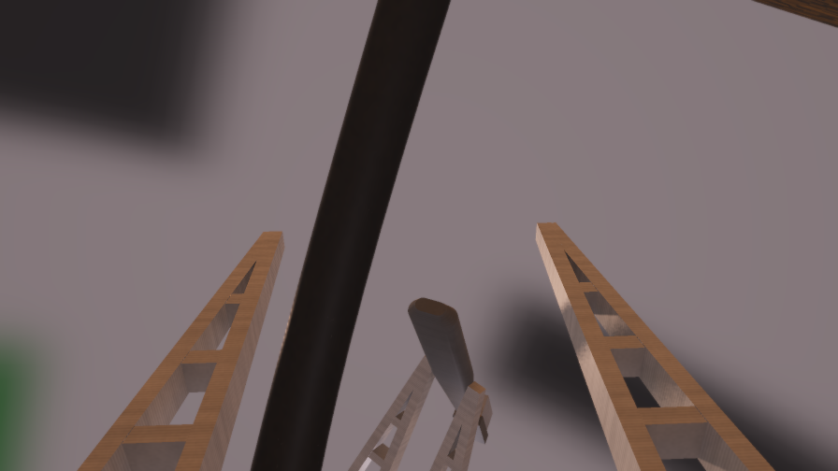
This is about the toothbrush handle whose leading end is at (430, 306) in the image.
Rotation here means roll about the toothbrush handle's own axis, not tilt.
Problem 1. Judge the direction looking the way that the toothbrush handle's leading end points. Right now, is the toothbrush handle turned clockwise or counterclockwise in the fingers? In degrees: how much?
Clockwise, 16°
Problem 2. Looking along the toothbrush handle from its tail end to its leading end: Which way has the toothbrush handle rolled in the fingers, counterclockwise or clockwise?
Clockwise
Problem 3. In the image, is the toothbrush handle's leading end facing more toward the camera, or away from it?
Toward
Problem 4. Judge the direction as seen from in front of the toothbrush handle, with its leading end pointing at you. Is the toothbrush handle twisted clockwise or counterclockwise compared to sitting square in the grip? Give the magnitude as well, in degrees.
Counterclockwise, 16°
